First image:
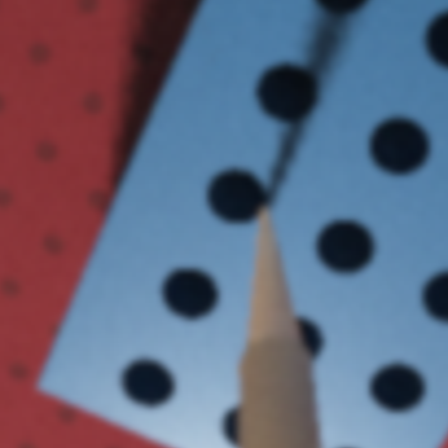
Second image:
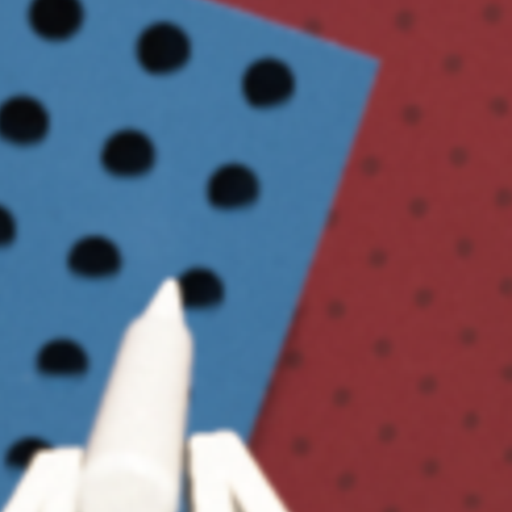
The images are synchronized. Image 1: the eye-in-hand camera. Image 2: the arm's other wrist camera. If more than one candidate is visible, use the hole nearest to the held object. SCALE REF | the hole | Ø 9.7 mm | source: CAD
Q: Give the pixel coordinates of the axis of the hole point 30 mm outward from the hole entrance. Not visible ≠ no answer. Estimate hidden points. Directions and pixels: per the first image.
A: [208, 275]

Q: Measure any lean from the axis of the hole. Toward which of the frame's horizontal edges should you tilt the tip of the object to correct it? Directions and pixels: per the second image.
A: Toward the top edge

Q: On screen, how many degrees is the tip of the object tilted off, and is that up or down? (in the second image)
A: 2°, down

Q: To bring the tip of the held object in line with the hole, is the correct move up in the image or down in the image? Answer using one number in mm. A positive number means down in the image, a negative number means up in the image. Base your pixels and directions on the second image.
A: 2

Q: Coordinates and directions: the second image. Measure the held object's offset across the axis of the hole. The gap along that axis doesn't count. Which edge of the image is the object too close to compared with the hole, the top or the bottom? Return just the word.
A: top

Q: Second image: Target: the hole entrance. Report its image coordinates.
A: [198, 293]

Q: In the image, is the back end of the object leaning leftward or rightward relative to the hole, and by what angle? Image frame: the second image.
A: Leftward, 8°

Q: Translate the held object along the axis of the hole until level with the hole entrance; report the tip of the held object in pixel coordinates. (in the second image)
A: [170, 284]

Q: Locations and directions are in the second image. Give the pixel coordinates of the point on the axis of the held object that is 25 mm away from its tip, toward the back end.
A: [164, 314]

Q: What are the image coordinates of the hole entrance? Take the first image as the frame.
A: [236, 196]

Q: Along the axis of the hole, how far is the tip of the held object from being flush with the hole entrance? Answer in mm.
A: 0 mm

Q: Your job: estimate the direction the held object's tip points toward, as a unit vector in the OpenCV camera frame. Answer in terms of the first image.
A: [-0.04, -0.54, 0.84]

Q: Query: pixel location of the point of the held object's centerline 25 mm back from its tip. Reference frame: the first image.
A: [270, 285]

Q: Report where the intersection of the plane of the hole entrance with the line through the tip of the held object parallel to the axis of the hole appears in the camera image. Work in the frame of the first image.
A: [265, 211]

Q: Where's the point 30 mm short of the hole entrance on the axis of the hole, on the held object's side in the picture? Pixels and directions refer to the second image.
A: [222, 338]

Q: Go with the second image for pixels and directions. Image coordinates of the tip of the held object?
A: [170, 284]

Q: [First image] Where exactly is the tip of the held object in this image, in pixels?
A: [265, 212]
